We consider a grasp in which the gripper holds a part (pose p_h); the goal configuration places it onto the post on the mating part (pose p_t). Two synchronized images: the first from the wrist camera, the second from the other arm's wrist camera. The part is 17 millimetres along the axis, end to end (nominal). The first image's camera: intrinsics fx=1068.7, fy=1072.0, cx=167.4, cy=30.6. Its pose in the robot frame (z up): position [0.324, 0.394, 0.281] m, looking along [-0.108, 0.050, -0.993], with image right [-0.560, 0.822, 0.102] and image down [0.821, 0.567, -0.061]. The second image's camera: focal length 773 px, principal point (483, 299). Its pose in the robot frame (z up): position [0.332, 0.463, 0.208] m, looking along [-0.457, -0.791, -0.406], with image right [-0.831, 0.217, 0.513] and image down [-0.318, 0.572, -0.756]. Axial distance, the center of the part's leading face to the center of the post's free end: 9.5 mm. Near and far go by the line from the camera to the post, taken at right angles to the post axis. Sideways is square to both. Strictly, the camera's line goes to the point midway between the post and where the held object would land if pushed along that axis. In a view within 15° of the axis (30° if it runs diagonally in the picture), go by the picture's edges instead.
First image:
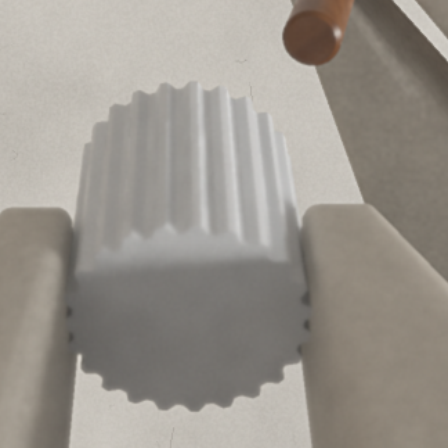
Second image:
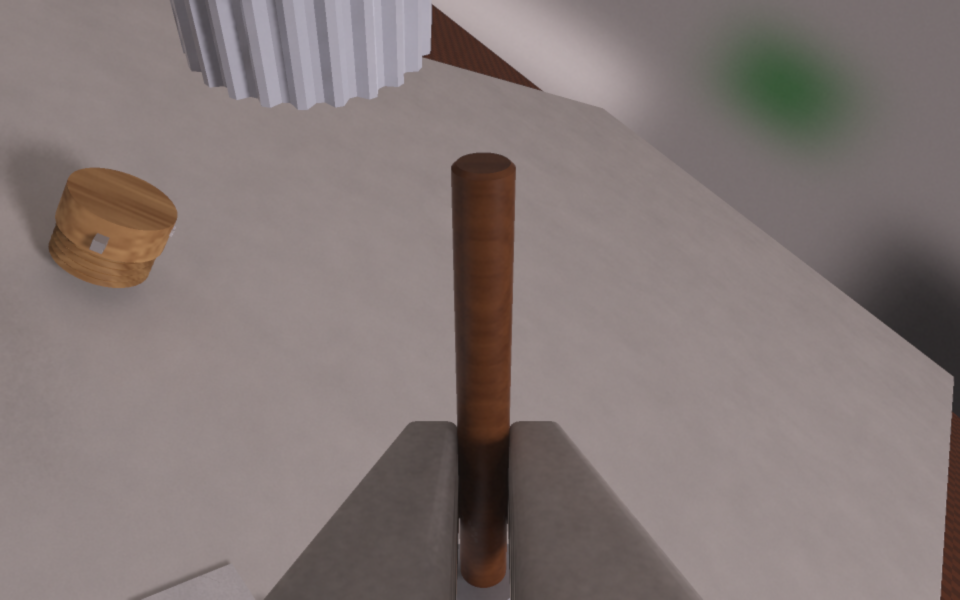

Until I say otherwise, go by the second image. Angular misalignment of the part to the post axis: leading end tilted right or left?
Left

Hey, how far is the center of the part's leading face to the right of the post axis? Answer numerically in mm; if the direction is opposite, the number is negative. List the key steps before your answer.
Leading end at (310, 37), post at (483, 162)
Gap along the axis ≈ 9.5 mm
Pushed straight on, it lands at (324, 163)
Its miss has a component of 158.5 px left
Scale that way ≈ 12.99 px/mm
Offset = 158.5 / 12.99 = 12.2 mm
=> -12.2

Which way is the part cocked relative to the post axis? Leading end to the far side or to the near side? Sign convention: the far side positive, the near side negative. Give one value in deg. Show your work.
If it were straight, the part would be seen about 77° from end-on
It's seen about 60° from end-on
Its rear end leans 77 - 60 = 17° to the near side, so its leading end points to the far side
=> 17

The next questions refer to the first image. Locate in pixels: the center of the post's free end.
(310, 40)

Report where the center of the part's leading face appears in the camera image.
(185, 169)

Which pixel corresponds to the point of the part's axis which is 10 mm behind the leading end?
(186, 252)

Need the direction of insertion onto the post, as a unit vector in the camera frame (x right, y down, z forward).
[0.25, -0.34, 0.91]

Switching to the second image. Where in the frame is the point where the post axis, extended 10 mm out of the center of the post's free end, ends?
(483, 29)

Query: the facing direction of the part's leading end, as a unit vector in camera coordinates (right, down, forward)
[-0.06, 0.66, 0.75]

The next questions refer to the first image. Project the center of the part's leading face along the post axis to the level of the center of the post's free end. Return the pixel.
(210, 121)

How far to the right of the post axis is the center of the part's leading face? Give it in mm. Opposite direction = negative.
-5.1

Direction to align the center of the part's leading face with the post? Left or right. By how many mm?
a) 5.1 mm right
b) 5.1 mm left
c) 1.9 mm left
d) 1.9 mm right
a
